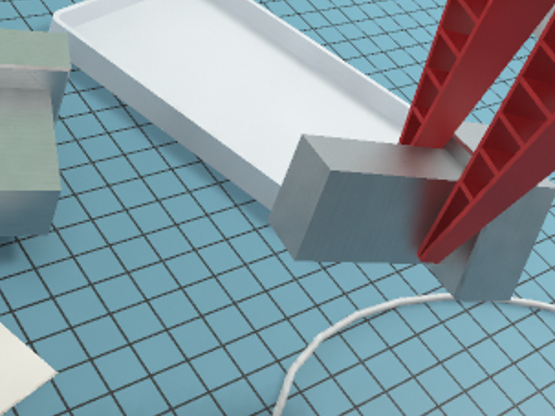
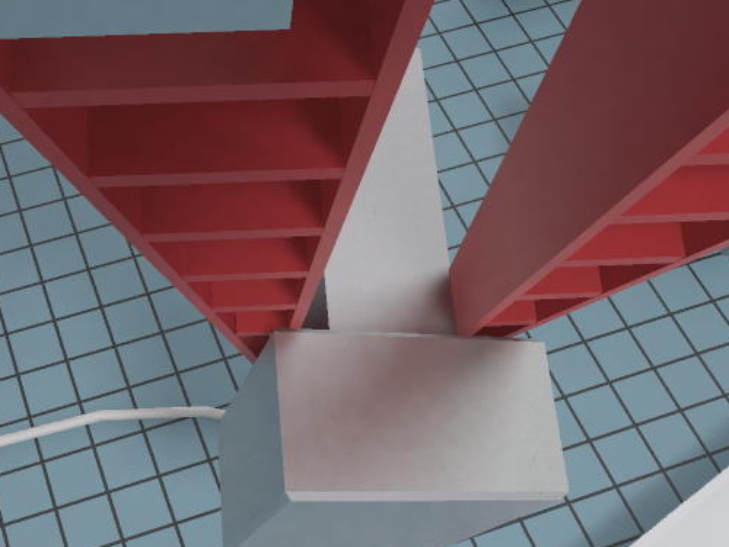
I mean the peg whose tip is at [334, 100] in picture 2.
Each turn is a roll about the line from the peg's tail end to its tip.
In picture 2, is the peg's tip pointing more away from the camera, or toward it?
Away
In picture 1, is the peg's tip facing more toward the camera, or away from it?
Toward
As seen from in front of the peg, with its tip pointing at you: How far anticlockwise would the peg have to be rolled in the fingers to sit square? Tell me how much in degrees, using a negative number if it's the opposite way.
-11
